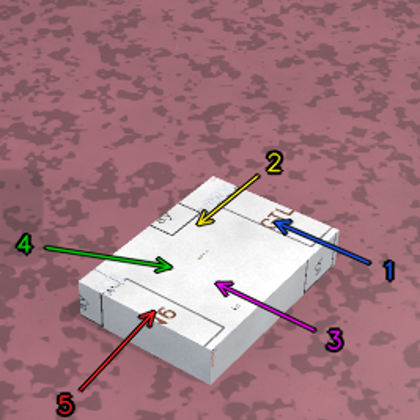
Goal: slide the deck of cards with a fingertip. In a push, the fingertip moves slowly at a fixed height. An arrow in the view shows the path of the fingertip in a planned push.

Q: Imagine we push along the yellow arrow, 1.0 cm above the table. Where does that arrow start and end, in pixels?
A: From (257, 176) to (198, 224)

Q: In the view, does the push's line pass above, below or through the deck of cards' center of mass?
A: Above it

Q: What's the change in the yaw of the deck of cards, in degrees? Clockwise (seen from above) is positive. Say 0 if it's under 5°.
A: -14
